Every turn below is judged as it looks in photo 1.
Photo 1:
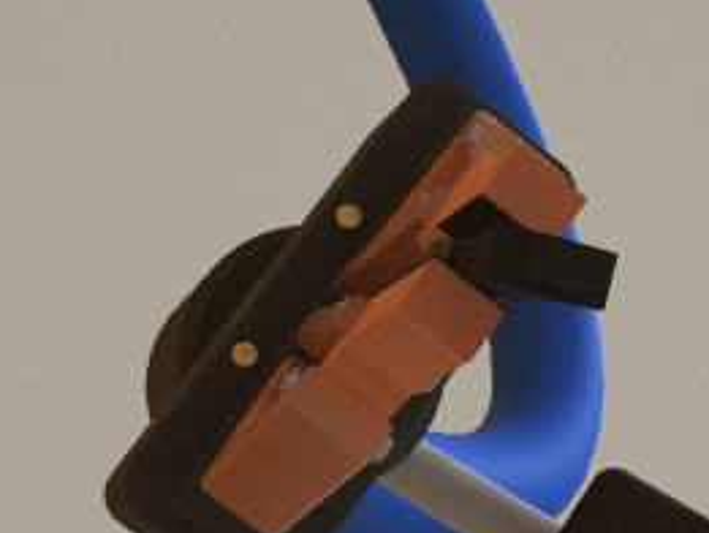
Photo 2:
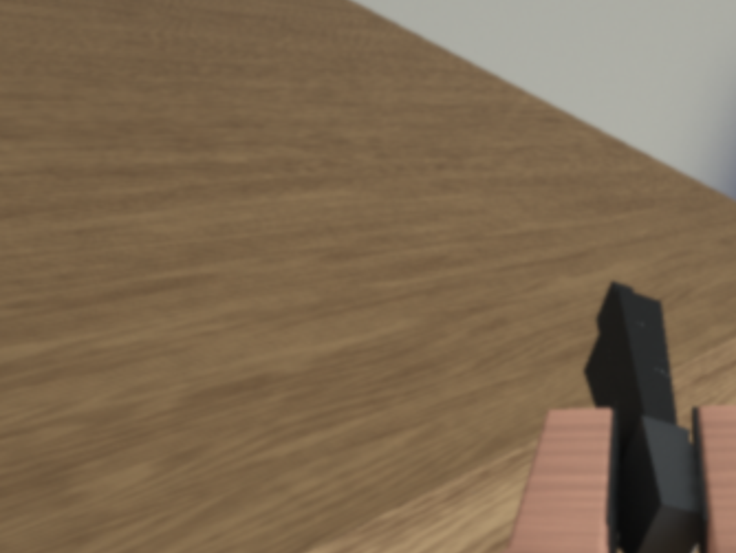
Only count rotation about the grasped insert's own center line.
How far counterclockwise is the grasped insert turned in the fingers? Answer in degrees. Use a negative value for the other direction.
24
